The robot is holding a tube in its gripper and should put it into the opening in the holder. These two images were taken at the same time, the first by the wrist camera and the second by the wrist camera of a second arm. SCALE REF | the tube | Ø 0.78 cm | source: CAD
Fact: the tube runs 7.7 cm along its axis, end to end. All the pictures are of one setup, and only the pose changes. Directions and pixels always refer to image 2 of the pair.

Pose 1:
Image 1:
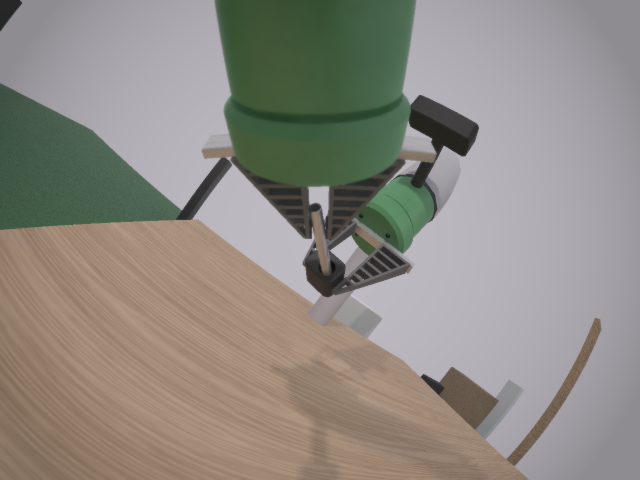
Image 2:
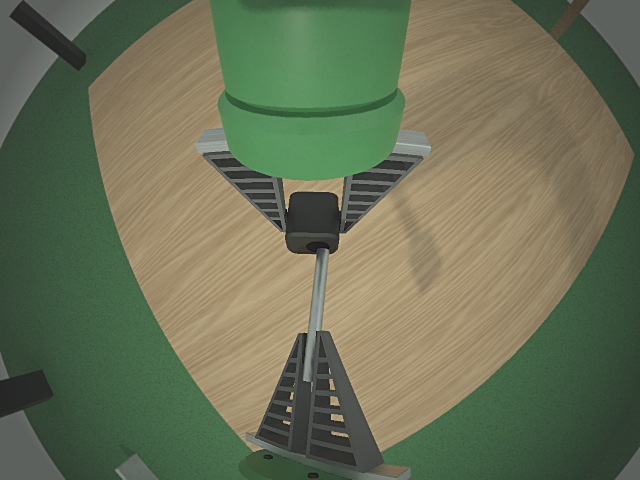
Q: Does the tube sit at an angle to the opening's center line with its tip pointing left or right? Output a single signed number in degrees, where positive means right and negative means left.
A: 4.4
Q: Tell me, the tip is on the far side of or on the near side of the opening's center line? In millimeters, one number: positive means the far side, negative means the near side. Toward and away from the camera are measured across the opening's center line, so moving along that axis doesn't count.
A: 3.5
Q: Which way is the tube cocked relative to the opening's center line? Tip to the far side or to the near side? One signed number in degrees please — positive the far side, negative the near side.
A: -4.0
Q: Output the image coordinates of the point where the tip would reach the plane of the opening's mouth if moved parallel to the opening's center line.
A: [323, 249]
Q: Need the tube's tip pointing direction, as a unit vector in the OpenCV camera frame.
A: [0.10, -0.90, 0.43]

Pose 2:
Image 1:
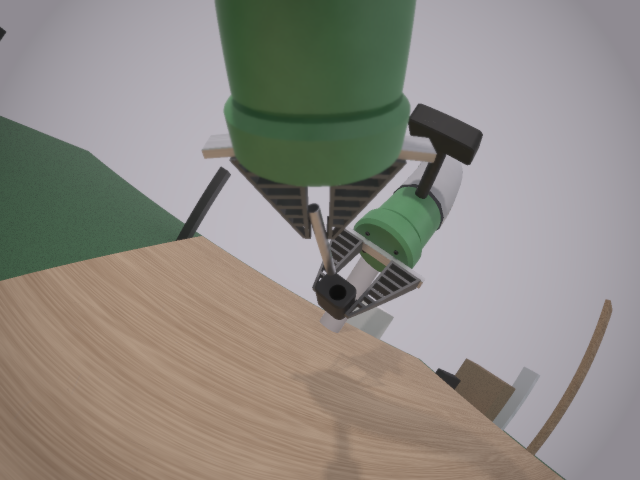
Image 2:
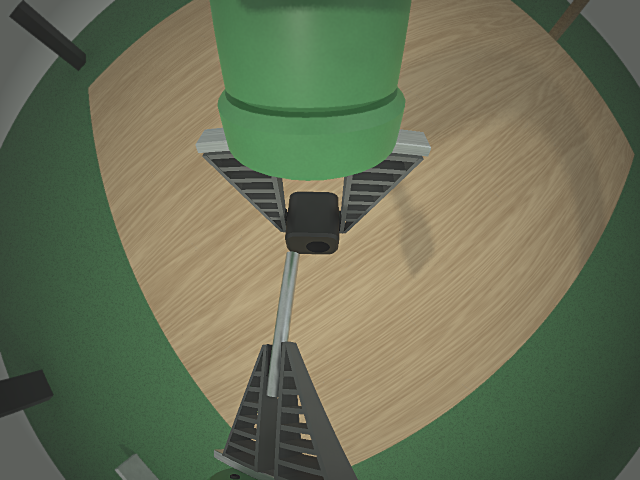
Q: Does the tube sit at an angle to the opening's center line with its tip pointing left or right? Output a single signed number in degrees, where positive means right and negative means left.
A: 4.1
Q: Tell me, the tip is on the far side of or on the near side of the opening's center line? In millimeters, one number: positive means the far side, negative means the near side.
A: -6.7
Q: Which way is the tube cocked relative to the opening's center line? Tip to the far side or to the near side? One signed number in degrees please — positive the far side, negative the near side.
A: -4.1
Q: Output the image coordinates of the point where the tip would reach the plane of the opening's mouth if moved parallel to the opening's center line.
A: [294, 240]
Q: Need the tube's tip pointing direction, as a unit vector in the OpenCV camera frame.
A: [0.10, -0.89, 0.44]

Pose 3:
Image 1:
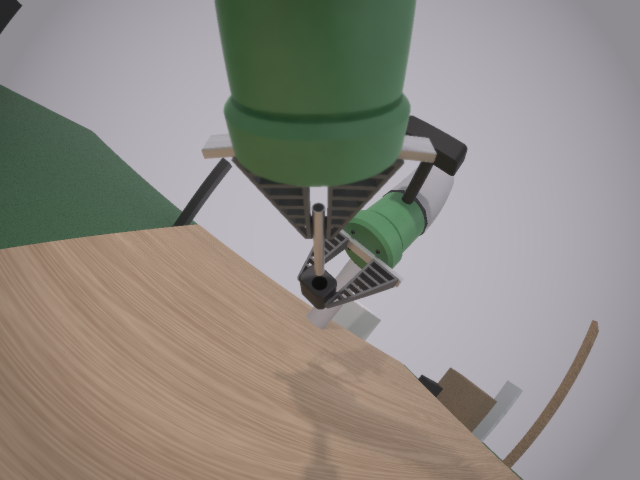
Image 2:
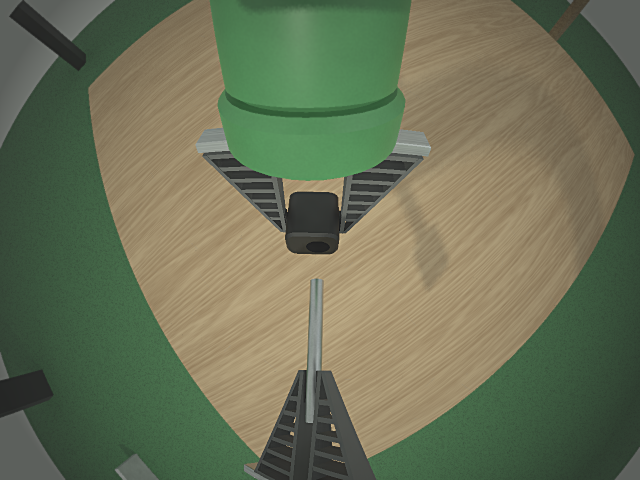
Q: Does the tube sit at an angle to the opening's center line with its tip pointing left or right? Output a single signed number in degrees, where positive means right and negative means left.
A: 0.0
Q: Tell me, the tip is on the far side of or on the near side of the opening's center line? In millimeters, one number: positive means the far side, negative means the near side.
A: 0.0
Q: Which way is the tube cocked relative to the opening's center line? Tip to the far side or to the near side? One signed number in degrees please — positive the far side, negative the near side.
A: 0.0
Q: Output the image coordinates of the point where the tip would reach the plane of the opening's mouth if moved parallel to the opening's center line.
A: [317, 247]
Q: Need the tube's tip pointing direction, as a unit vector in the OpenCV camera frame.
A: [0.02, -0.87, 0.50]
